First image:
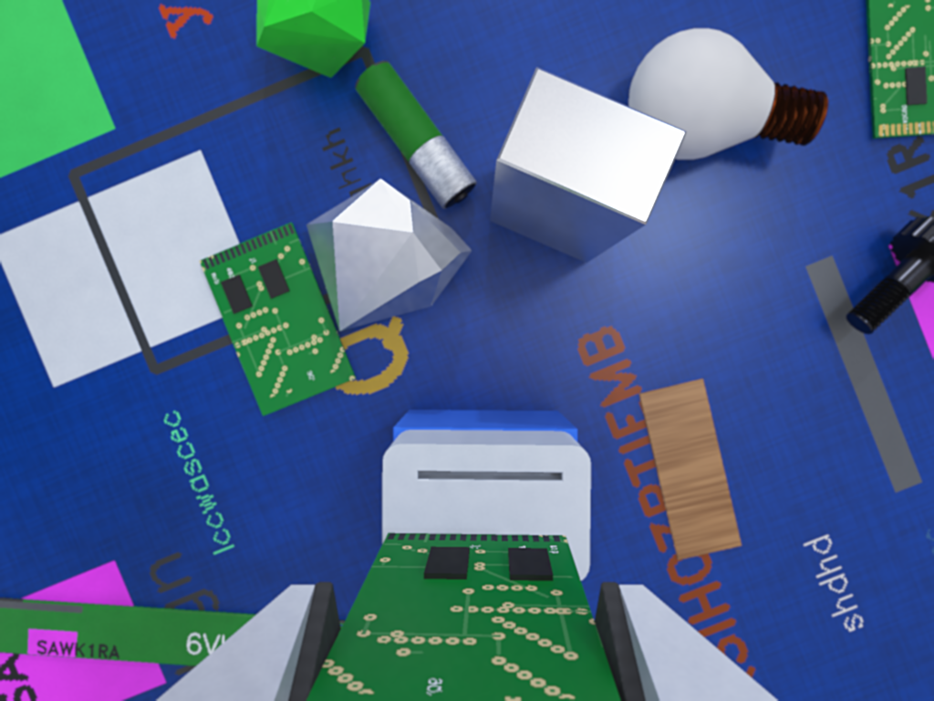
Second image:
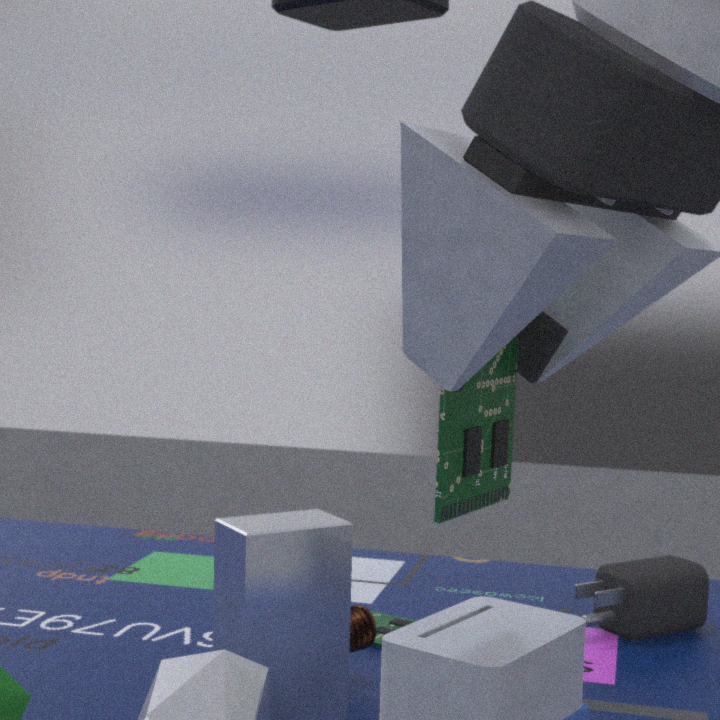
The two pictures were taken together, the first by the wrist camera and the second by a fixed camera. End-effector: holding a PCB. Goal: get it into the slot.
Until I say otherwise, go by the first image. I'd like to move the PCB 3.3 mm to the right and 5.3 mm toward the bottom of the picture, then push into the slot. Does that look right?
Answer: No. That move goes the wrong way. Shift the PCB 3.3 mm to the right and 5.3 mm toward the top of the picture. Then guide it straight in.

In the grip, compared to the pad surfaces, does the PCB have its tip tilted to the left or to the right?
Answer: right
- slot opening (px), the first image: x=490, y=476
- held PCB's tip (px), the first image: x=476, y=537
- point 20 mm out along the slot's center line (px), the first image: x=491, y=497
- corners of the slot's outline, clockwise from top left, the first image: x=417, y=471, x=562, y=472, x=562, y=481, x=417, y=479
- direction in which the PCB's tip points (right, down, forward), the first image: [0.04, -0.05, 1.00]
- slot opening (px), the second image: x=457, y=620
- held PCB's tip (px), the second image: x=473, y=510
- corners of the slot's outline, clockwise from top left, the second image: x=416, y=636, x=488, y=604, x=495, y=606, x=423, y=637
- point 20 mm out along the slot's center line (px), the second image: x=460, y=544
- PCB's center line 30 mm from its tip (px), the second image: x=479, y=393
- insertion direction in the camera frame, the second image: [-0.03, 1.00, 0.09]
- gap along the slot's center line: 30.4 mm
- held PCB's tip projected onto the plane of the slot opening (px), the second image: x=469, y=627
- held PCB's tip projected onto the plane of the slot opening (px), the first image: x=476, y=497

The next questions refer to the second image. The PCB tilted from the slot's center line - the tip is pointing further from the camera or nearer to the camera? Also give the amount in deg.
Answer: further, 2 degrees

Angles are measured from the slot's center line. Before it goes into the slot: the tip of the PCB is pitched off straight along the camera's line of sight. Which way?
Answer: Away from the lens
